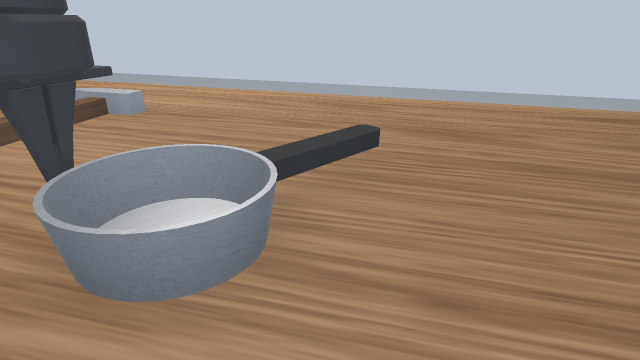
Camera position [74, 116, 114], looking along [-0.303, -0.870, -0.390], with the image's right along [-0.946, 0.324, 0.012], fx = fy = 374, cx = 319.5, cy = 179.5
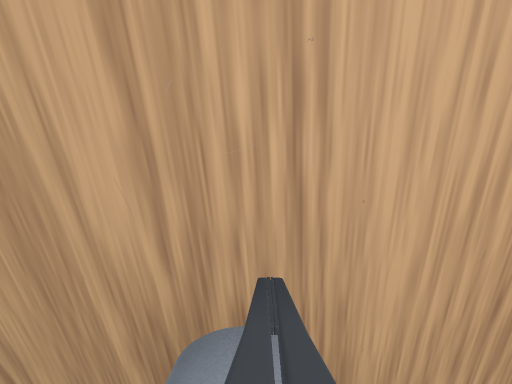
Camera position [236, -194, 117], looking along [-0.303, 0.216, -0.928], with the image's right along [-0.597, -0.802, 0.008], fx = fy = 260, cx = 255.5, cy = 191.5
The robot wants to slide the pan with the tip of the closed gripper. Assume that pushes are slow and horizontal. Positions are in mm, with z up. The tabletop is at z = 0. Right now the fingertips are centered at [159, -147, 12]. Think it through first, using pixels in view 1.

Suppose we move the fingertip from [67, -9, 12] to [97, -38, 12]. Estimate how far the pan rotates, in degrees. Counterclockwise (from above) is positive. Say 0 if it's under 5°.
Center of mass: [193, 210]
Path: [233, 294] to [156, 267]
Looking along the push, its line passes 45 mm left of the center of mass.
Pushing on the left turns it clockwise.
Answer: -19
